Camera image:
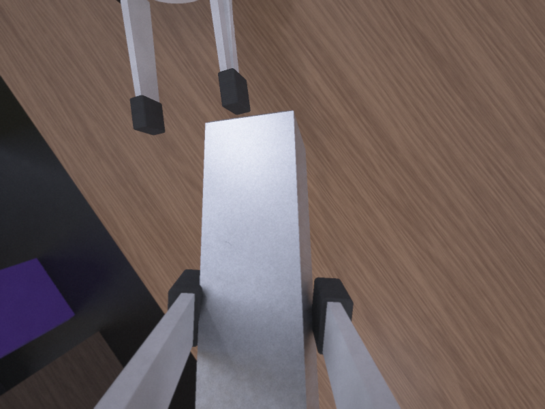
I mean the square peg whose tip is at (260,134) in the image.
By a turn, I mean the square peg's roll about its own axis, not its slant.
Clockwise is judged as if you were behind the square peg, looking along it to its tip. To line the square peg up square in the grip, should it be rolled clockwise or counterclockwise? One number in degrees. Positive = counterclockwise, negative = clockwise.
-14.8
